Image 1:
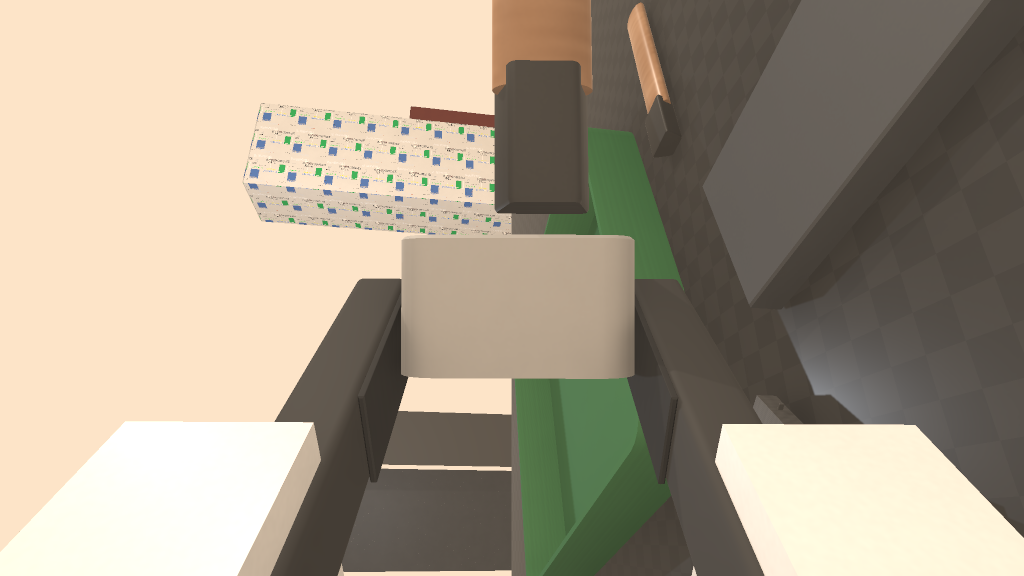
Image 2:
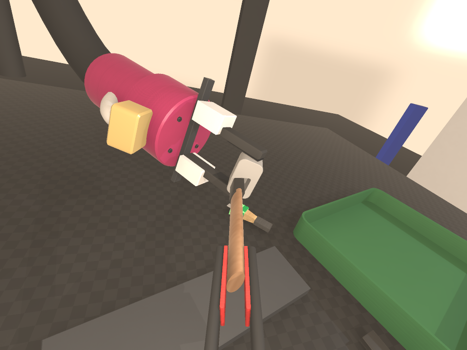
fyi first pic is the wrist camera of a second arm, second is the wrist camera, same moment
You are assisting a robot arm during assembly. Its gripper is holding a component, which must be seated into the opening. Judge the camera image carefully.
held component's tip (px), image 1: (543, 208)
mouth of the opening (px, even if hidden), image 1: (547, 241)
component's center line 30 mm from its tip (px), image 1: (541, 27)
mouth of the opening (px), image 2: (242, 184)
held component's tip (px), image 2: (236, 184)
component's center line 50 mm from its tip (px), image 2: (236, 222)
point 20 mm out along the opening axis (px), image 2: (240, 196)
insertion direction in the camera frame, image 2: [0.11, -0.43, 0.89]
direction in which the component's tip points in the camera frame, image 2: [0.02, -0.46, 0.89]
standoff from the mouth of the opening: 5 mm
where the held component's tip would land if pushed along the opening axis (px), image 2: (237, 181)
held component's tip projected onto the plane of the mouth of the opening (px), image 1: (543, 238)
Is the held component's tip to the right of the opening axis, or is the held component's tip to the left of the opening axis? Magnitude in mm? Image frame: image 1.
left, 1 mm
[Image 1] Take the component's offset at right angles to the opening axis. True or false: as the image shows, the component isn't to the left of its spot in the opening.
False
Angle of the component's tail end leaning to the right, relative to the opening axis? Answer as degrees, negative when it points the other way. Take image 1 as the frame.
-0.6
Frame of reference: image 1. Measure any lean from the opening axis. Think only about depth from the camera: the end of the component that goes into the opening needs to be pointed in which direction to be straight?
Away from the camera
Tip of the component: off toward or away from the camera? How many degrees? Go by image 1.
Toward, 5.2°
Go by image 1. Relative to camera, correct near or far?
Far
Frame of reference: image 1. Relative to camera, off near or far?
Near
